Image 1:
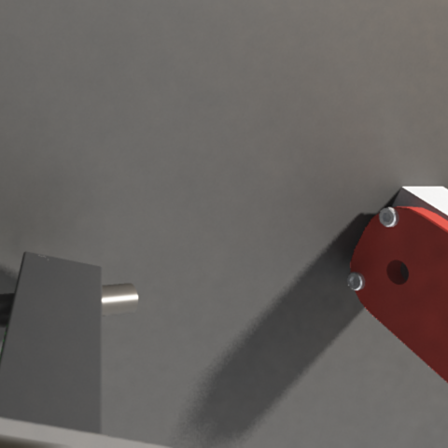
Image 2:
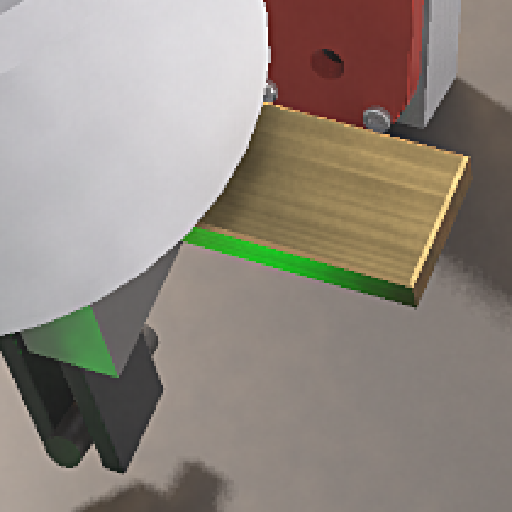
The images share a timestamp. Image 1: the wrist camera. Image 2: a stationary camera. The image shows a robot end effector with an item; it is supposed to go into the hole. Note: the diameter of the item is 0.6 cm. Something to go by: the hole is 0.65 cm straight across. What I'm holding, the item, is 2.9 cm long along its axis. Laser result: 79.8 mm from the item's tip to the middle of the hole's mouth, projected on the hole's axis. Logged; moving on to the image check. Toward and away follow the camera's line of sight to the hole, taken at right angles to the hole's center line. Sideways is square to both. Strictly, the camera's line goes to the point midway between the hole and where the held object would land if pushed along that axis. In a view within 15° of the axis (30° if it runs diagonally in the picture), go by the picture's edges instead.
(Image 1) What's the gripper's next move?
It's lined up and straight, so slide it straight in.
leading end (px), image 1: [130, 297]
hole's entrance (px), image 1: [397, 272]
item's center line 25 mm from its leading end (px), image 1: [10, 309]
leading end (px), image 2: [141, 336]
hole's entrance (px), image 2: [327, 64]
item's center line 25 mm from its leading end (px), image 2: [73, 436]
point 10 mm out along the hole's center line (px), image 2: [306, 95]
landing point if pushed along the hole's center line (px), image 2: [326, 64]
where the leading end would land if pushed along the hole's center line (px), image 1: [397, 271]
